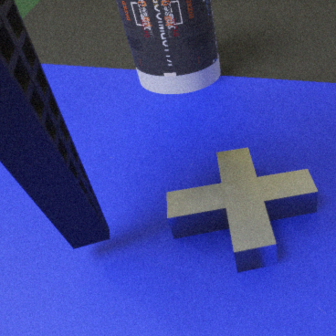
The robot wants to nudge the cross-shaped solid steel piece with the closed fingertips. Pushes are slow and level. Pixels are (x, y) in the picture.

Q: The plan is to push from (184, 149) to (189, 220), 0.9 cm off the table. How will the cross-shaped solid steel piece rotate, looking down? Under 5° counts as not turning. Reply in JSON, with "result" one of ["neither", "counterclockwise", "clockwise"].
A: {"result": "counterclockwise"}

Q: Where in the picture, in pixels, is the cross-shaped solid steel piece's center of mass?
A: (243, 202)

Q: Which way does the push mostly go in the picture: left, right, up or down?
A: down
